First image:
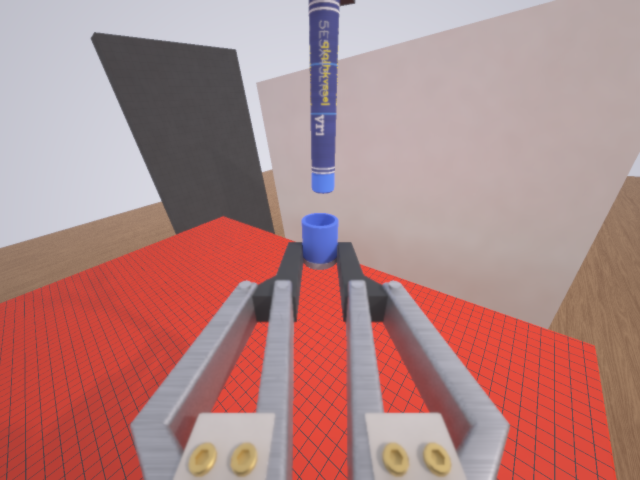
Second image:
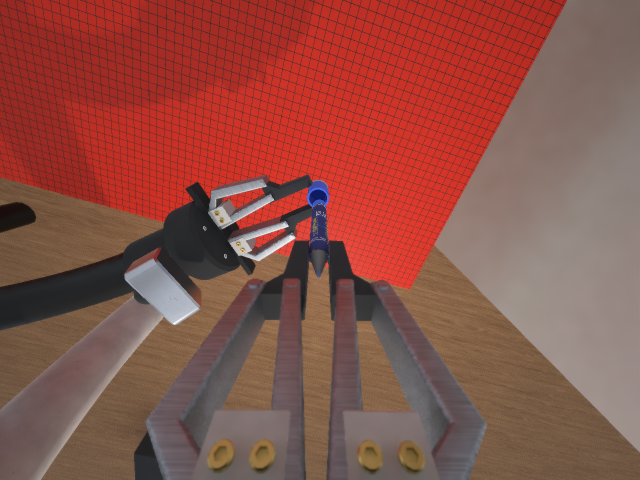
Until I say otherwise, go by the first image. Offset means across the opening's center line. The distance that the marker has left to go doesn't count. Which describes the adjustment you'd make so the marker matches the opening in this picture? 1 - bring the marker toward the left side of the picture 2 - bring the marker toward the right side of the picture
1
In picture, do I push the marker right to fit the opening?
No
